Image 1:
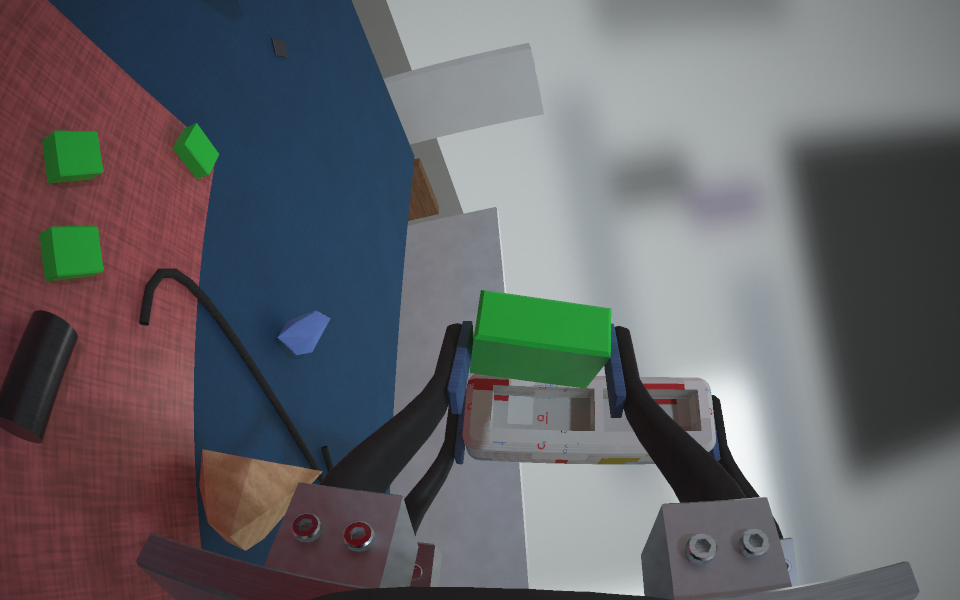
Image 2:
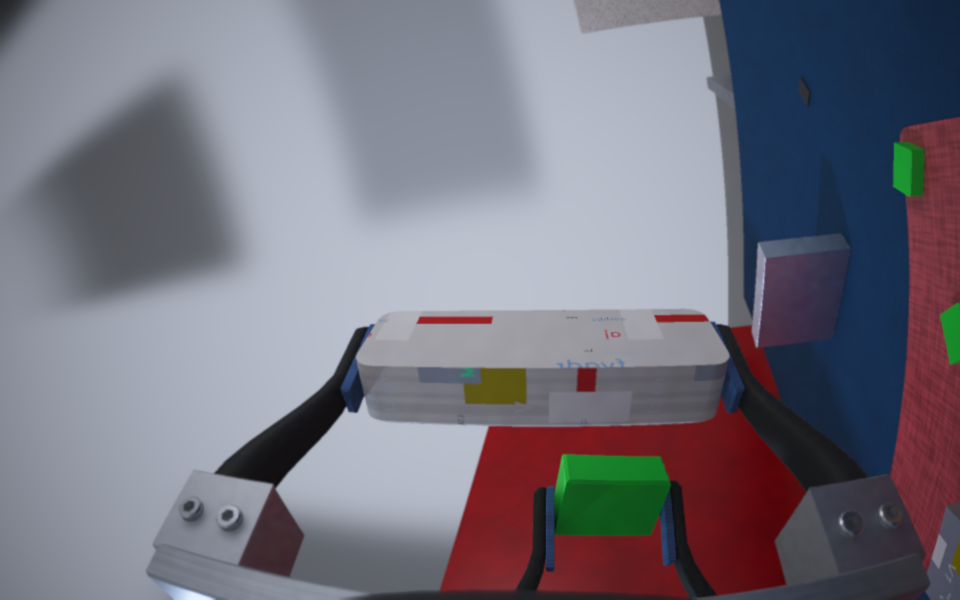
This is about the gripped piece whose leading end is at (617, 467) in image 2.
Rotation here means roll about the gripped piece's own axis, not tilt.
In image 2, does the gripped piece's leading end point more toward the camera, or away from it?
Toward

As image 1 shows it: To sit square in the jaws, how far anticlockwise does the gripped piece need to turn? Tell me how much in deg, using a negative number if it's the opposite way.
+3

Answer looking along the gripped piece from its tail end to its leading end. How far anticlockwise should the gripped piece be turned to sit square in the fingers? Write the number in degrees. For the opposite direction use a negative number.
+3

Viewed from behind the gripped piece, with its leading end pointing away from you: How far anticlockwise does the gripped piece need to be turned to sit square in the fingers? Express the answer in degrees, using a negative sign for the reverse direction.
+3
